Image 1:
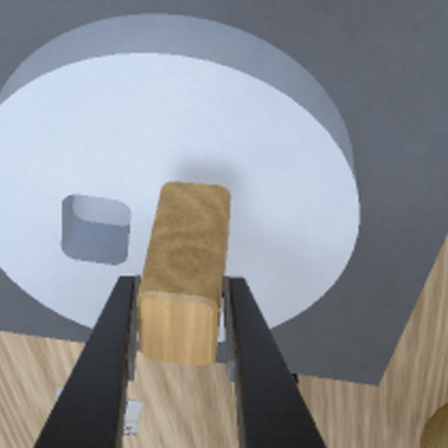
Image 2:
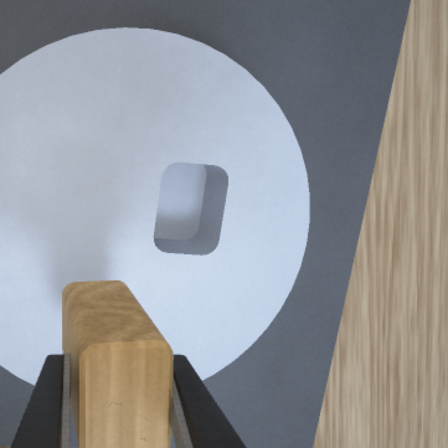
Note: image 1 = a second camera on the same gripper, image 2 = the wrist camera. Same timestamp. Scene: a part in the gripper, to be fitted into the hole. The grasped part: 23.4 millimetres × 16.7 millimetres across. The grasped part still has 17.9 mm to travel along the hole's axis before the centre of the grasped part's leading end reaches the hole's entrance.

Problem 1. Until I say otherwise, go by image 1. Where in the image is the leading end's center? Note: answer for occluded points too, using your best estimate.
(195, 215)
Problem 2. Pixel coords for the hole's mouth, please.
(95, 231)
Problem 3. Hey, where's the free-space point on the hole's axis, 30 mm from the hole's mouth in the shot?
(74, 312)
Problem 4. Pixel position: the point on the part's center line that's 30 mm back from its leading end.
(179, 314)
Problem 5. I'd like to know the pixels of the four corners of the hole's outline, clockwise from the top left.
(61, 192), (132, 202), (126, 267), (61, 257)
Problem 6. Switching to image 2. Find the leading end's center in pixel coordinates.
(94, 324)
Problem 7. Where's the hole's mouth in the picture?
(190, 209)
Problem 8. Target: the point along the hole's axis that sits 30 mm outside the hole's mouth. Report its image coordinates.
(237, 236)
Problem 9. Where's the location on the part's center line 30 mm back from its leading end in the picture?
(121, 391)
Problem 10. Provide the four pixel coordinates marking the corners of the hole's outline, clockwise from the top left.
(163, 160), (231, 166), (216, 256), (151, 251)
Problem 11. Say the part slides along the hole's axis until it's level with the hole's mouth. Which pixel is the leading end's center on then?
(87, 297)
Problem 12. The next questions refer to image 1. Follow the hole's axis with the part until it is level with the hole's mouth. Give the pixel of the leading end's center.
(201, 169)
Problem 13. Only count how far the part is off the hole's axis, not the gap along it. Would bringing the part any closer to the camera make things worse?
Yes
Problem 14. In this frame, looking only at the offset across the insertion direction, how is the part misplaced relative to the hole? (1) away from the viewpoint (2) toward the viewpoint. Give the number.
2
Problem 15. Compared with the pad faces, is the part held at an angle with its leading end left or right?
Right
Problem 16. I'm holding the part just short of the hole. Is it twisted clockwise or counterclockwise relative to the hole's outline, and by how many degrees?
Counterclockwise, 6 degrees.
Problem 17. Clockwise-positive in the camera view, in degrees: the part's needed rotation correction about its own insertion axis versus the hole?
6°
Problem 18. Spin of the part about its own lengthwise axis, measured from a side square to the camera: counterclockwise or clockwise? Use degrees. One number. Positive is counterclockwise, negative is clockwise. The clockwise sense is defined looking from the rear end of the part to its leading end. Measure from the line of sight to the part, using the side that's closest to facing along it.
6
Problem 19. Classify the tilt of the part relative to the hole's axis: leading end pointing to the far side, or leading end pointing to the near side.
Near side
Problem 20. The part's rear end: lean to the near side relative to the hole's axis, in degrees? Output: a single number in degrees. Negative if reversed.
-2
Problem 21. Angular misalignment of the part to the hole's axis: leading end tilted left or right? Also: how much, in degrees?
Right, 2°
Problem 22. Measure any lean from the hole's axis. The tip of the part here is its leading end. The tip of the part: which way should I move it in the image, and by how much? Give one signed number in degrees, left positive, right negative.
2°
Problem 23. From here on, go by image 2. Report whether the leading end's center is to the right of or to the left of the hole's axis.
Left
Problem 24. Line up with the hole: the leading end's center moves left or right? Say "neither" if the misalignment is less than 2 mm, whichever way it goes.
Right
